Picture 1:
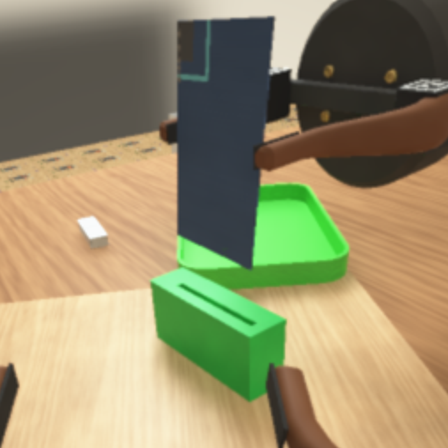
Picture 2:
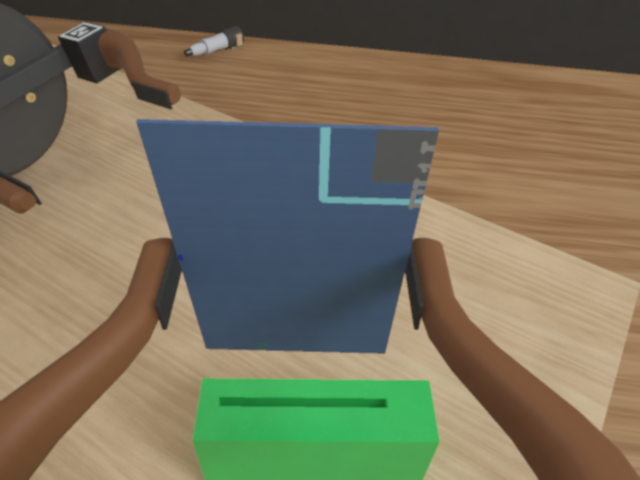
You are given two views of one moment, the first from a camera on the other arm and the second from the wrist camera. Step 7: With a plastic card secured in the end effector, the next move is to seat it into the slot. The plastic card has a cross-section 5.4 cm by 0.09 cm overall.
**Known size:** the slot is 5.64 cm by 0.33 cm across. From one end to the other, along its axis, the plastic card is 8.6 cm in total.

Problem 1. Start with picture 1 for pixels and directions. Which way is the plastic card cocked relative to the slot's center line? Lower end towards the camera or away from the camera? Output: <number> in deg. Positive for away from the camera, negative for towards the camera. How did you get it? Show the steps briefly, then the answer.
If it were straight, the plastic card would be seen about 67° from end-on
It's seen about 70° from end-on
Its tail end leans 70 - 67 = 3° away from the camera, so its lower end points towards the camera
Final answer: -3

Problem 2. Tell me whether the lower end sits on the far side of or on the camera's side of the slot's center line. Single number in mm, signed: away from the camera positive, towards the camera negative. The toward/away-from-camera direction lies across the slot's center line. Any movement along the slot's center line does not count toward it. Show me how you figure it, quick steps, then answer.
Picture 1: lower end at (211, 251), slot at (213, 302)
Picture 2: lower end at (295, 350), slot at (302, 401)
Let g be the gap along the axis, d the offset away from picture 1's camera, and s the offset to the right in picture 1
s ≈ -0.1 mm
In picture 1 it looks 22.9 mm out along the axis: 0.88 g + 0.48 d = 22.9
In picture 2 it looks -2.6 mm across the axis (right is positive): 0.79 d - 0.61 s = -2.6
Solving: g = 27.9 mm, d = -3.4 mm
Final answer: -3.4

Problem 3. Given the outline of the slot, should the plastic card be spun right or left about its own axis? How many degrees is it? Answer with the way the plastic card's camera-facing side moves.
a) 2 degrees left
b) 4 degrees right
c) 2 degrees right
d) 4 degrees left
c

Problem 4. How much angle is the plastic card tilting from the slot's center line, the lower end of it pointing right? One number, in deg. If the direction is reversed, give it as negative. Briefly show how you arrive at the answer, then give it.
Lower end at (211, 251)
50 mm back along its center line: (216, 129)
If it were straight, that would be at (206, 131)
The difference has a component of 10.7 px right
At about 2.56 px/mm, that's 10.7 / 2.56 = 4.2 mm
Its tail end leans asin(4.2 / 50) = 5° that way, so its lower end points left
Final answer: -5

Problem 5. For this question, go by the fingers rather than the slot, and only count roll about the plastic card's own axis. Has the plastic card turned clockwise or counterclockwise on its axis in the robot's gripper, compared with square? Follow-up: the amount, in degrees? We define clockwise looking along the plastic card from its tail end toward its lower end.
Clockwise, 1 degree
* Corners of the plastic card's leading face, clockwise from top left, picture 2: (211, 346), (380, 351), (380, 354), (210, 349)
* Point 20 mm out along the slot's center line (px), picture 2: (303, 370)
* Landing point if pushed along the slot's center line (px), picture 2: (295, 395)
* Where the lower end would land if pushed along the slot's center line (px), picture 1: (213, 306)
